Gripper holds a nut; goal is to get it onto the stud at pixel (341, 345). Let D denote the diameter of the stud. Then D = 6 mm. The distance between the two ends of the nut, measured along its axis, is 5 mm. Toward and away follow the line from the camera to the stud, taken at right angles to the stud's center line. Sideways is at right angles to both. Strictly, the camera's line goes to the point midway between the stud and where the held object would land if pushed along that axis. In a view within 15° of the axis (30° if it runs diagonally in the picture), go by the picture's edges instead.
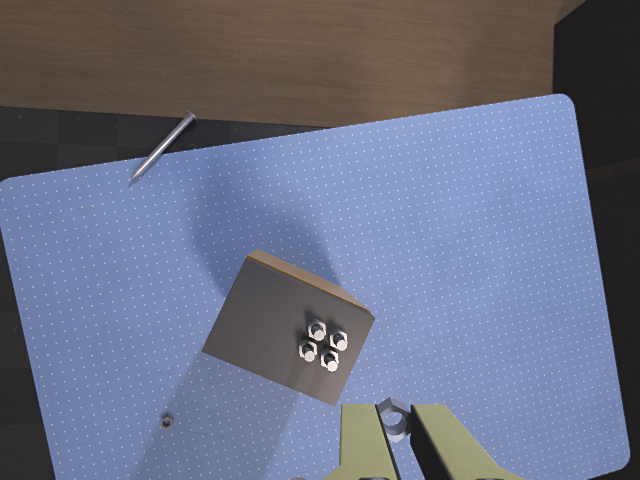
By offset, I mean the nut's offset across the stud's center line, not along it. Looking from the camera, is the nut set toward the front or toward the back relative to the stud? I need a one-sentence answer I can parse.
It is set toward the front.
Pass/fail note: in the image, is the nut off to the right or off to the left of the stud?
Off to the right
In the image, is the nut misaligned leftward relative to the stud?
No
